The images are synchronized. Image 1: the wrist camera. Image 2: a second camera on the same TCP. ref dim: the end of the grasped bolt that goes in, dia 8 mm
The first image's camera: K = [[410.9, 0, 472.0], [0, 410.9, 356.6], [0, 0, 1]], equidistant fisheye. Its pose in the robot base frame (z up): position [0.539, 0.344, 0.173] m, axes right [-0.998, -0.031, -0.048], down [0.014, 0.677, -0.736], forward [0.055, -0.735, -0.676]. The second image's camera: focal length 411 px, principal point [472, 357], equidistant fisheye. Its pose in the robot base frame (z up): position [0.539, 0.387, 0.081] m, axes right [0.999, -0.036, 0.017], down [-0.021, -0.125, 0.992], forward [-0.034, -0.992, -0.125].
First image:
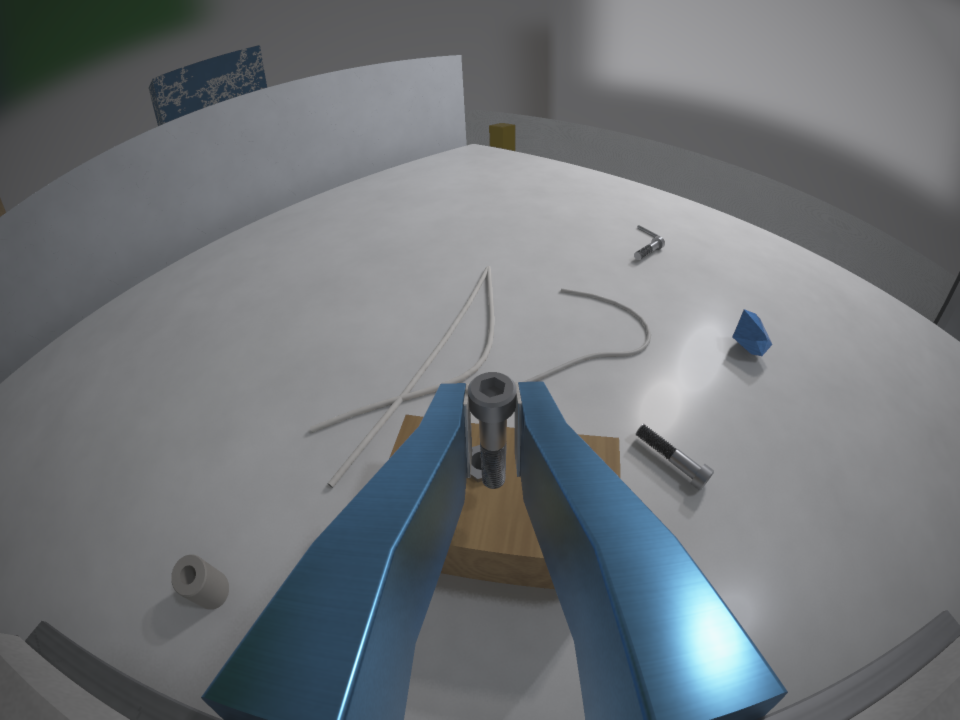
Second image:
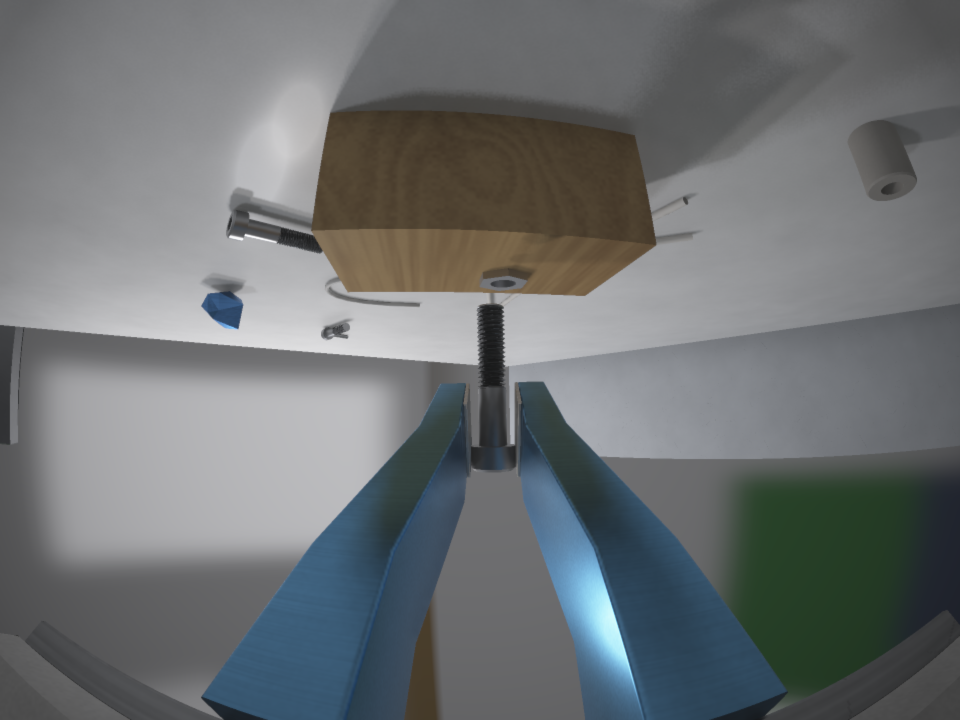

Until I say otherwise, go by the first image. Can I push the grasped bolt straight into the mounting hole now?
Not yet. Shift the grasped bolt 4.0 mm to the left and 15.4 mm away from the viewer. Then push it straight in.
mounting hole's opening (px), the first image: [481, 460]
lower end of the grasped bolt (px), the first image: [493, 479]
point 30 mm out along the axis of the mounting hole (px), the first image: [478, 410]
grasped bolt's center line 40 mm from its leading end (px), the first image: [492, 402]
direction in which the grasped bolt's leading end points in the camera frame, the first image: [0.05, 0.74, 0.68]
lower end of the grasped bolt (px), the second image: [490, 306]
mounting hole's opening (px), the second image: [503, 283]
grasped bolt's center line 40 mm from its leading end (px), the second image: [493, 449]
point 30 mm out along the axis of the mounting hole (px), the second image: [506, 375]
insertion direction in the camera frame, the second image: [-0.02, -0.99, 0.13]
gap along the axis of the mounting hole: 11.5 mm
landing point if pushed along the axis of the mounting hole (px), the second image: [489, 268]
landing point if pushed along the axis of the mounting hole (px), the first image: [493, 495]
